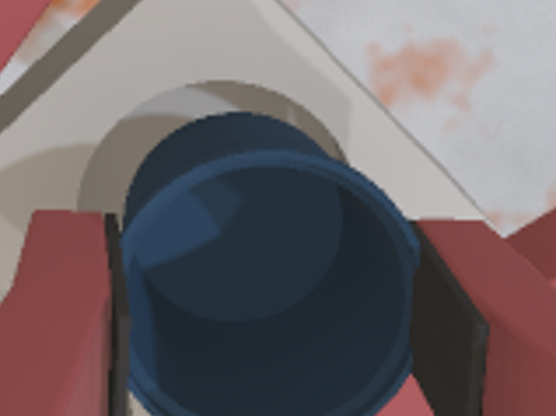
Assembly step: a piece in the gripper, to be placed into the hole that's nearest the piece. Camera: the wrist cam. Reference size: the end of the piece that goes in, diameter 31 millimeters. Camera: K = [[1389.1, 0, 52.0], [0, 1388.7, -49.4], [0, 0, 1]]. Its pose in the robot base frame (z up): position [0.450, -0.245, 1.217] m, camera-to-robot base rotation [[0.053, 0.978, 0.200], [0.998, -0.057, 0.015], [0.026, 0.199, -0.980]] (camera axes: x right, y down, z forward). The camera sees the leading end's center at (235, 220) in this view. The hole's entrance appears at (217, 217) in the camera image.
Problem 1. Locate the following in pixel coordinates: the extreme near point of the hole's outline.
(173, 88)

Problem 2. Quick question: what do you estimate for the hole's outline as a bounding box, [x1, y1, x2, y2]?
[77, 81, 357, 347]

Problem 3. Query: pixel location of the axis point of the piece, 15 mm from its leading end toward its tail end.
(251, 263)

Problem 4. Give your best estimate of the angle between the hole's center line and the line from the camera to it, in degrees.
22.2

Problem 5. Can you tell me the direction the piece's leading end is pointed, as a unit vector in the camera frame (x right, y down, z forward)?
[0.00, -0.18, 0.98]

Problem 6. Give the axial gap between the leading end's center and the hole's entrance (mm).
2.5

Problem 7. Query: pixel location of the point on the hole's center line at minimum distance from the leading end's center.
(219, 223)

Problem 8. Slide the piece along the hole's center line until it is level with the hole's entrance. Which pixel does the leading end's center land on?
(233, 213)

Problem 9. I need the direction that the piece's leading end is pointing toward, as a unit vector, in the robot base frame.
[0.02, 0.02, -1.00]

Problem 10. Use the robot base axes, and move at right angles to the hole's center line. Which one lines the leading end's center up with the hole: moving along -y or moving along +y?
-y

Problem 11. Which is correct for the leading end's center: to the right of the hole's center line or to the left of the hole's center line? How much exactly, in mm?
2.3 mm right

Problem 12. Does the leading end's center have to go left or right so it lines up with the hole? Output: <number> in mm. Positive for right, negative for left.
-2.3

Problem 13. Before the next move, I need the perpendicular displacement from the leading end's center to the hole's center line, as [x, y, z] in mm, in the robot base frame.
[0.4, -2.3, 0.0]

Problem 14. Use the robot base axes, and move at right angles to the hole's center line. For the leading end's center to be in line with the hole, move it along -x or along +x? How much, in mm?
0.4 mm +x

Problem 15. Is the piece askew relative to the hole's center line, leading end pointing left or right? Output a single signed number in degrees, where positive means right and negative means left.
0.0

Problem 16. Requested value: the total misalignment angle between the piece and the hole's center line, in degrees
0.0
